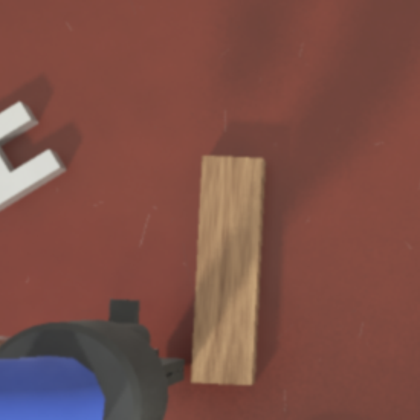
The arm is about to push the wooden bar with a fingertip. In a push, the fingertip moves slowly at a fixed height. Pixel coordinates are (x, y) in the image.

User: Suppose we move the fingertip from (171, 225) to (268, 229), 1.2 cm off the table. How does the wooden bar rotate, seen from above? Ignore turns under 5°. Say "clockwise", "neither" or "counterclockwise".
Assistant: clockwise

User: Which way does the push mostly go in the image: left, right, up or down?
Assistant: right
